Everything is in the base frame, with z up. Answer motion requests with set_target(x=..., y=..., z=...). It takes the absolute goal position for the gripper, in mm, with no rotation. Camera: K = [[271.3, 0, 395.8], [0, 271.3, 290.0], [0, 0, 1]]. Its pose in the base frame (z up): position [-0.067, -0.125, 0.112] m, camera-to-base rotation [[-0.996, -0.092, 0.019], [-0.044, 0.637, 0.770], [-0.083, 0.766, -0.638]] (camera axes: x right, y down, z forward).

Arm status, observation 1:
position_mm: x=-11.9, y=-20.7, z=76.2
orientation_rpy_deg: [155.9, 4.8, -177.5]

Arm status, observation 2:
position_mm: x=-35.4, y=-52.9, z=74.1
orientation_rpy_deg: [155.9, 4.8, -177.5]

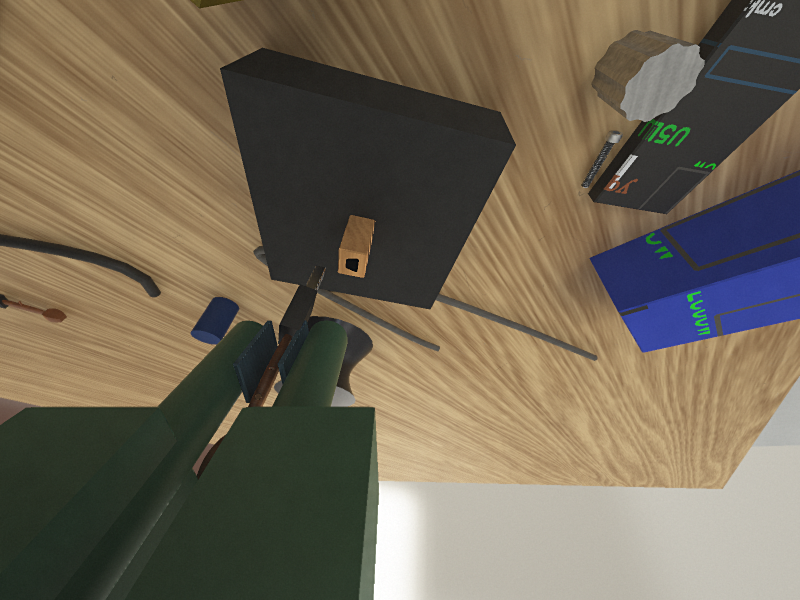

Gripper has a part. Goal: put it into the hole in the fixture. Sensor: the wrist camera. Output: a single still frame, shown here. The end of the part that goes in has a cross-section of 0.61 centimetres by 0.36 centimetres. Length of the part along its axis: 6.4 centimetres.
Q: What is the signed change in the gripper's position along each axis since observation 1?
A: x=-23.5, y=-32.2, z=-2.1
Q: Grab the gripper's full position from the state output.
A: x=-35.4, y=-52.9, z=74.1
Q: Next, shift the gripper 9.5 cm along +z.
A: set_target(x=-35.4, y=-52.9, z=169.1)
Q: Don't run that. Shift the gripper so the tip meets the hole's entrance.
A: set_target(x=-46.2, y=-54.5, z=71.5)
